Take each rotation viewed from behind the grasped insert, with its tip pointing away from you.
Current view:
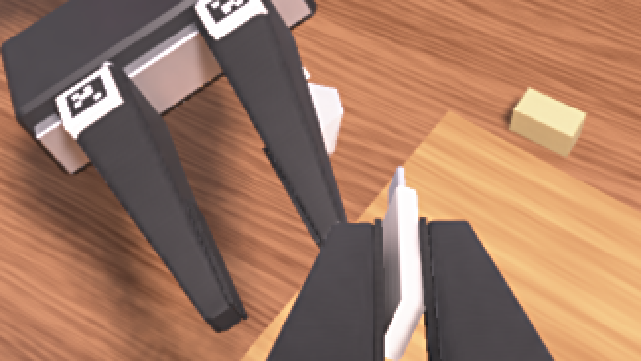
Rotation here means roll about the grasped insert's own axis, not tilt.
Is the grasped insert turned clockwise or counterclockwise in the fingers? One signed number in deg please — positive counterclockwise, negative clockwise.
-23
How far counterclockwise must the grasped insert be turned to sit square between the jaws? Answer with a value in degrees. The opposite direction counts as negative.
23
